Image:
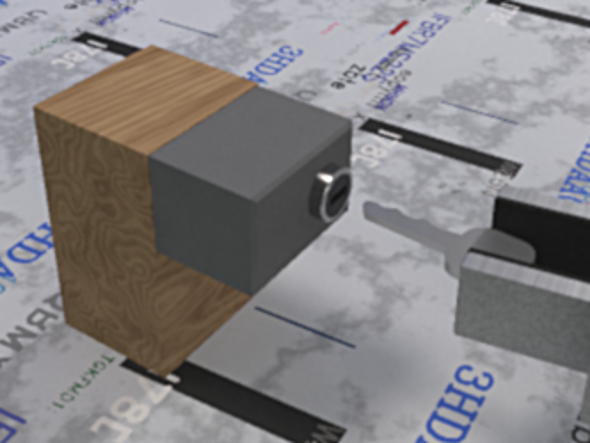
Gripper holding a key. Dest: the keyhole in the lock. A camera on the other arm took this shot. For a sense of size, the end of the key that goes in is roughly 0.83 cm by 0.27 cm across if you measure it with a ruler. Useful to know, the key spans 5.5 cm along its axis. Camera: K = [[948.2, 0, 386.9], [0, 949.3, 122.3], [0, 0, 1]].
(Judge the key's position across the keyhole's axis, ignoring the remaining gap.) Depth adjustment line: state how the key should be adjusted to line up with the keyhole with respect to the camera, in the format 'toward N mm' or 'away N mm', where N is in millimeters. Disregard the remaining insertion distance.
toward 6 mm

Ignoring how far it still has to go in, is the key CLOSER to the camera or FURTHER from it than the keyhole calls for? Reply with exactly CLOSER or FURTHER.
FURTHER

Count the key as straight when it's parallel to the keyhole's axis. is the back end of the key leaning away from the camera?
no
